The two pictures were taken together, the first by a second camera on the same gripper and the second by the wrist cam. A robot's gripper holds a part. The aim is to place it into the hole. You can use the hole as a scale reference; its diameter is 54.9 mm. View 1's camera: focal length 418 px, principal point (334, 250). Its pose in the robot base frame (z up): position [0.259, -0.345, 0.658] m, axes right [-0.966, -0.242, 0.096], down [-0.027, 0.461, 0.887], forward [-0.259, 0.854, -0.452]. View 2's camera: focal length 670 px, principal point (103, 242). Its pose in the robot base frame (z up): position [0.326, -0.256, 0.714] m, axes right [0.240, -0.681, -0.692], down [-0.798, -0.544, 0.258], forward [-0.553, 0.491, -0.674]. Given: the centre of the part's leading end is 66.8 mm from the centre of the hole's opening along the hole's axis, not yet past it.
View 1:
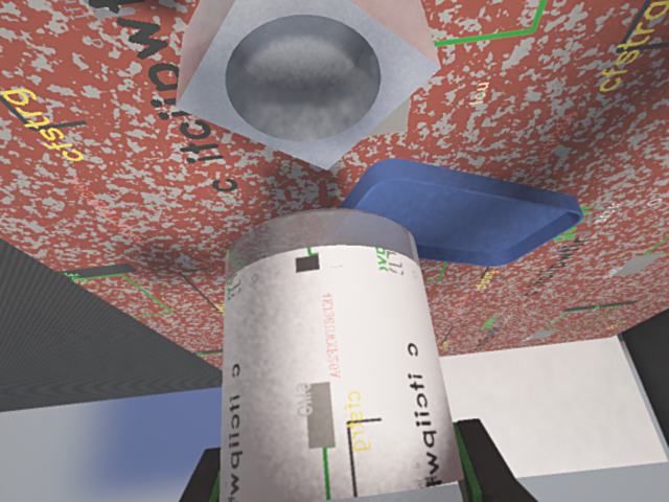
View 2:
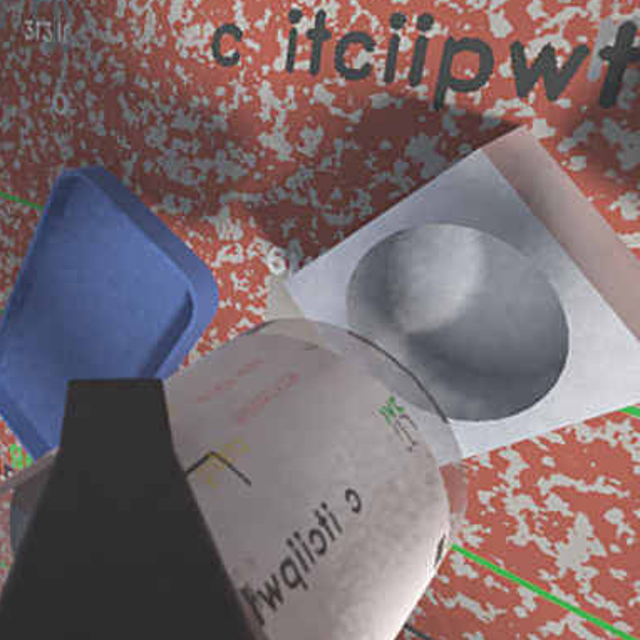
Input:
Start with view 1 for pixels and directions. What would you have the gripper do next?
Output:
It's lined up and straight, so slide it straight in.
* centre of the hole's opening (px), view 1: (304, 88)
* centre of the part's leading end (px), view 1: (321, 255)
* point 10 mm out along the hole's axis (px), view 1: (306, 108)
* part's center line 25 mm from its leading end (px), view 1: (329, 341)
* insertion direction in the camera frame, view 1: [-0.10, -0.89, 0.45]
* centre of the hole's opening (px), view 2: (445, 324)
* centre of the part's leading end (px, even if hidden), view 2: (325, 441)
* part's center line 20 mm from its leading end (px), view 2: (272, 492)
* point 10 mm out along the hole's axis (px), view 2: (431, 338)
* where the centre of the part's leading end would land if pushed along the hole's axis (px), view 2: (443, 326)
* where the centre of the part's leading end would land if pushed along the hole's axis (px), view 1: (306, 88)
